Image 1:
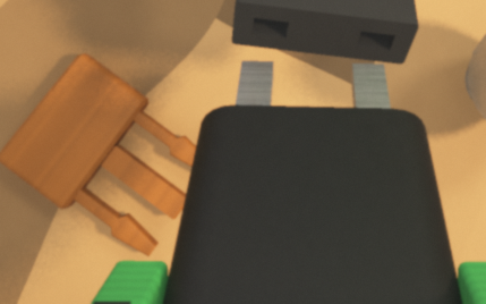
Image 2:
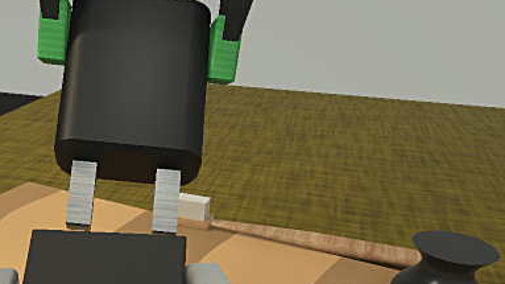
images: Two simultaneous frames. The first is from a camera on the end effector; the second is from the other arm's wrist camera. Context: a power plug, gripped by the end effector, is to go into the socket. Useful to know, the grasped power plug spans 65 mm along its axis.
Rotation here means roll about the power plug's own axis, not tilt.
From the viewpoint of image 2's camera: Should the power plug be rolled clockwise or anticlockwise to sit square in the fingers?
Clockwise

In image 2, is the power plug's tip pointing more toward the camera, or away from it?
Toward

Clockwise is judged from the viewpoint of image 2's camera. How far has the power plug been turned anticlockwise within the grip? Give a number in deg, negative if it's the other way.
2

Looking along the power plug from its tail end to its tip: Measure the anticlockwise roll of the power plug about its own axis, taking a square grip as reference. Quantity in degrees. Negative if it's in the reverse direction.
-2
